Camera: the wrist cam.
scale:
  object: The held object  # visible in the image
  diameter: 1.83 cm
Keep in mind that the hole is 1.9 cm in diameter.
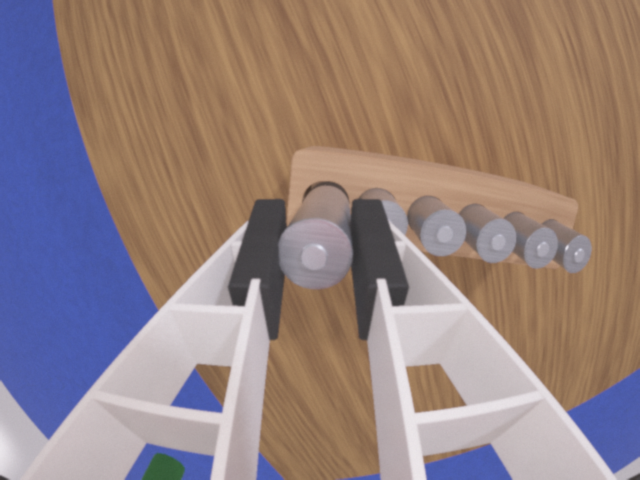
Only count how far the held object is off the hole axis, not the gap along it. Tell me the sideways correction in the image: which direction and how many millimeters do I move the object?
Left, 2.2 mm

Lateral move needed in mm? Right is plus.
-2.2 mm
